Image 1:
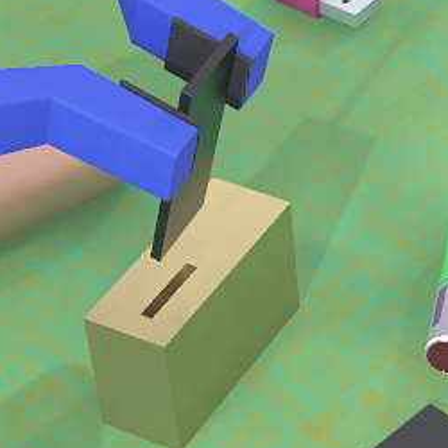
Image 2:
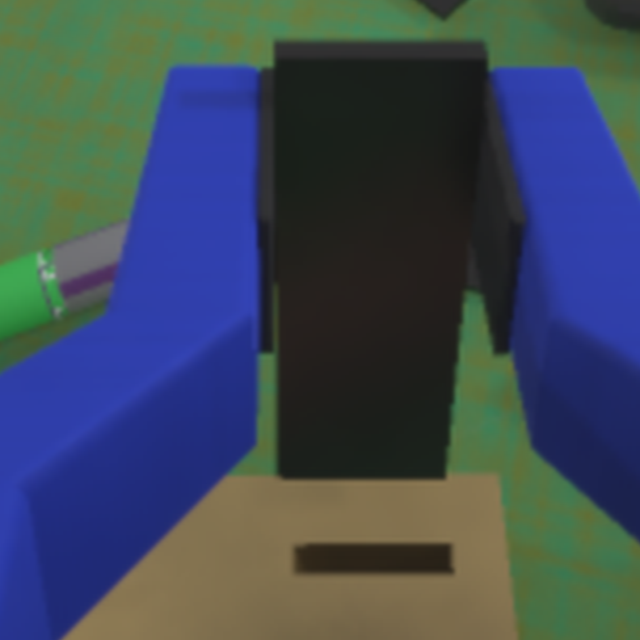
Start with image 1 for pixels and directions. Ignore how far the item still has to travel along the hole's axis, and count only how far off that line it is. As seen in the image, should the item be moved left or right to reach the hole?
Left
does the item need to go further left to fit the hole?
yes
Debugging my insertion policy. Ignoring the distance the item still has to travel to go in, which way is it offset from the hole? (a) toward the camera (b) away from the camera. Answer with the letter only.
a
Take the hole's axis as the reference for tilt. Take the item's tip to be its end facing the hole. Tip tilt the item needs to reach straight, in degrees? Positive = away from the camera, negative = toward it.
-16.5°
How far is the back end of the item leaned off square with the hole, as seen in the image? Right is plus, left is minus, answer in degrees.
10.7°
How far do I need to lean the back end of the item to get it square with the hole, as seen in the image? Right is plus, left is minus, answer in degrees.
-10.7°
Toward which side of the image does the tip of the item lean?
Left
